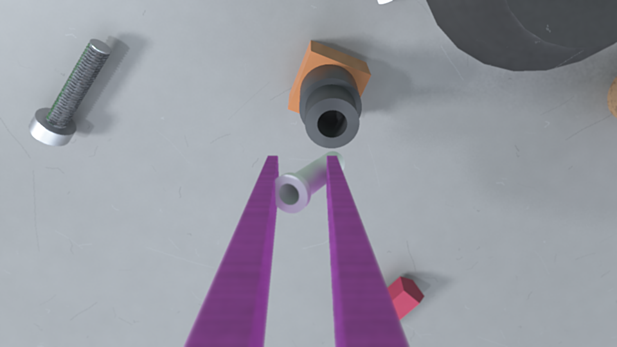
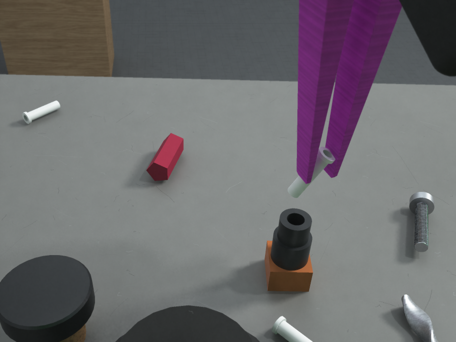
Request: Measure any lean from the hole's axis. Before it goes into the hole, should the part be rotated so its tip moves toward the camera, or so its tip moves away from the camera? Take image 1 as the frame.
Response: It should be rotated so its tip moves toward the camera.
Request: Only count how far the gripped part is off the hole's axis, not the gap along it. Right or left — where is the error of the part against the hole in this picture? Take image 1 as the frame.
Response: Left
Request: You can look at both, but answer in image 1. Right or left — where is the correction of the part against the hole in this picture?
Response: Right
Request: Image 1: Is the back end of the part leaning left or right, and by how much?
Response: Left, 21.7°
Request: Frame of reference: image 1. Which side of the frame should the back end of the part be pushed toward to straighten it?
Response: Right
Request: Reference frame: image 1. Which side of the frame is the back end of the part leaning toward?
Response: Left
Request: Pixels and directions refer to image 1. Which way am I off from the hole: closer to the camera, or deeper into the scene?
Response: Deeper into the scene.
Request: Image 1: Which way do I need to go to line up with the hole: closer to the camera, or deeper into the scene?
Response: Closer to the camera.
